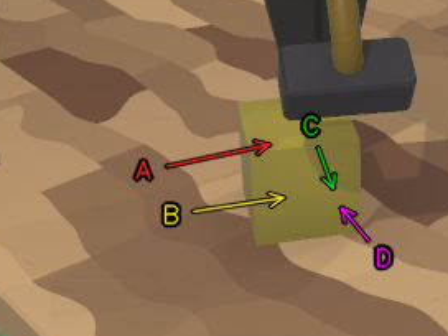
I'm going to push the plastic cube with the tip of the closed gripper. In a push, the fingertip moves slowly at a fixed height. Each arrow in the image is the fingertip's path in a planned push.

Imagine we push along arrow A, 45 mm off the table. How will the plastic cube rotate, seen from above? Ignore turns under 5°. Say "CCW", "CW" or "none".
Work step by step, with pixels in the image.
The push goes from [166, 166] to [268, 144].
In the image, it goes mostly right.
The center of mass is at [298, 166]. Projected to the push's height, it's at [297, 138].
The push's line passes through the center of mass.
Pushing right, through the center of mass, slides it with almost no turn.
Answer: none
